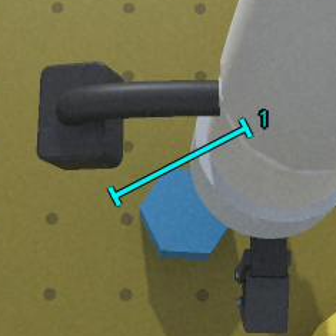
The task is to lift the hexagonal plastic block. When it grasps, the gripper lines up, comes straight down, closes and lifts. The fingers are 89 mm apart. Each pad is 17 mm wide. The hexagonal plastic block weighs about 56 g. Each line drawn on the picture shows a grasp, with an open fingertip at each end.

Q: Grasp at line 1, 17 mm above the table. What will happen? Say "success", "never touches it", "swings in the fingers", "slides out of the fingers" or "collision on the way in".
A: slides out of the fingers
